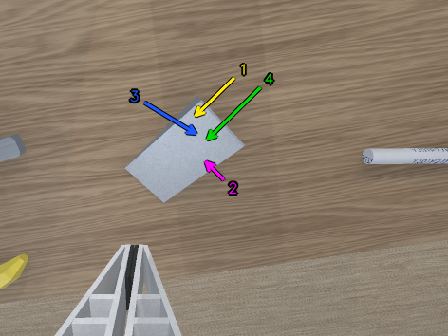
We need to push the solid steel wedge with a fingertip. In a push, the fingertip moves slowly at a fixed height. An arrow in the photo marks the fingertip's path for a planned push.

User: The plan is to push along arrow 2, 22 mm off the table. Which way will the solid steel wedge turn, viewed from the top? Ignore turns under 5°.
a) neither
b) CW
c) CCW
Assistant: a
